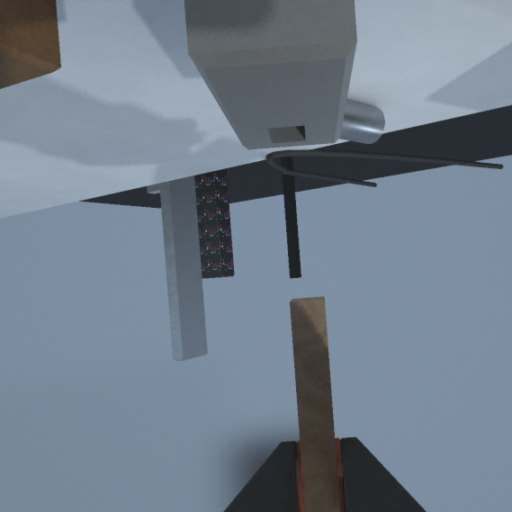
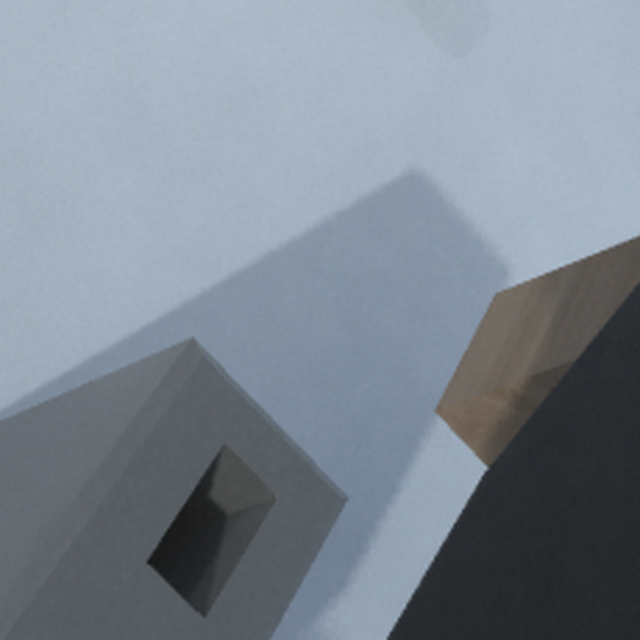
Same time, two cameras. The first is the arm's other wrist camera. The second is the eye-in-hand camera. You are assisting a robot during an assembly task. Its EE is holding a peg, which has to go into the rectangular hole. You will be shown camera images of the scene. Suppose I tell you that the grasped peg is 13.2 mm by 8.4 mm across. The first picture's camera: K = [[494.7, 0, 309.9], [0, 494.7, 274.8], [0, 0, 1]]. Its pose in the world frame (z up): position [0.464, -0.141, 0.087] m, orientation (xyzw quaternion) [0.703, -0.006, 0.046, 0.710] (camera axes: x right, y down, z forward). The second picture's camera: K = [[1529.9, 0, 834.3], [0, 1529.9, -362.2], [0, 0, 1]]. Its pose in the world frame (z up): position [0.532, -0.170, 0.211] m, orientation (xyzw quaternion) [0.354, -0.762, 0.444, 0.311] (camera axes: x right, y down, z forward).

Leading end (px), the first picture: (307, 299)
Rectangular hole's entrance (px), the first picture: (287, 134)
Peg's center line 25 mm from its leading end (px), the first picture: (315, 397)
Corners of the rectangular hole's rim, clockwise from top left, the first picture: (267, 128), (304, 125), (305, 140), (272, 143)
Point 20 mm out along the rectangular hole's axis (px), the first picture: (293, 217)
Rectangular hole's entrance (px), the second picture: (214, 528)
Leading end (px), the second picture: (494, 380)
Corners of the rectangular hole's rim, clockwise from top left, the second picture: (224, 442), (278, 496), (204, 619), (146, 562)
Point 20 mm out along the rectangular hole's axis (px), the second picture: (342, 483)
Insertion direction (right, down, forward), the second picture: [-0.79, 0.46, 0.41]
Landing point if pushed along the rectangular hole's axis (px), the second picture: (225, 479)
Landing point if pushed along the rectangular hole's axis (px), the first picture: (296, 138)
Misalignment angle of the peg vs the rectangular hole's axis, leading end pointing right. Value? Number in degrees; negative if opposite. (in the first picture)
0.0
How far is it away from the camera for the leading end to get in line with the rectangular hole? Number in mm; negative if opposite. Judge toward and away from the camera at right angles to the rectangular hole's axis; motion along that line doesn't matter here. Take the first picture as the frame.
-4
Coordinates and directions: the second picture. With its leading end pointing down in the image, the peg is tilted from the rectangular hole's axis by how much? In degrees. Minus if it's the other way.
0.0
